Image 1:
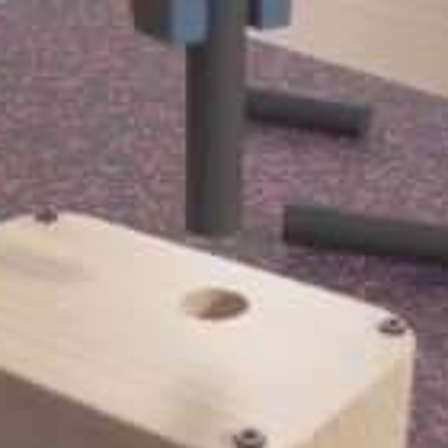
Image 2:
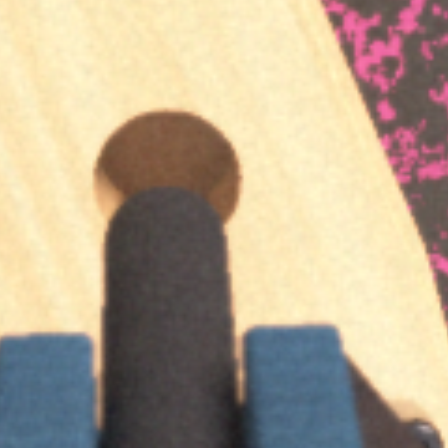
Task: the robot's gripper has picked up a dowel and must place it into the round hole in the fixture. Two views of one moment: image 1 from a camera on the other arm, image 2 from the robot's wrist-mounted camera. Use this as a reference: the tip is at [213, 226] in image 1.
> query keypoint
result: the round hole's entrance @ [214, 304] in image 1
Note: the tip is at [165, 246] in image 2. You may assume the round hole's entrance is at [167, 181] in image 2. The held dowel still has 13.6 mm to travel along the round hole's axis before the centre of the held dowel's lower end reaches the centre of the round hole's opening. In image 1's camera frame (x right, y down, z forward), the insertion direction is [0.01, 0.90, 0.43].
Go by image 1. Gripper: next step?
It's lined up and straight, so guide it straight in.
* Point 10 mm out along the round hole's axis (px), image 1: [215, 247]
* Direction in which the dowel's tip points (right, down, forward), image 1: [0.01, 0.90, 0.43]
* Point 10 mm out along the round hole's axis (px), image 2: [169, 228]
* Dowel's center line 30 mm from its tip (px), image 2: [170, 422]
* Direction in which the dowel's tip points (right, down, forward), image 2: [-0.01, -0.12, 0.99]
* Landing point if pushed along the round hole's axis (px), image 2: [163, 181]
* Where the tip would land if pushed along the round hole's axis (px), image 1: [212, 304]
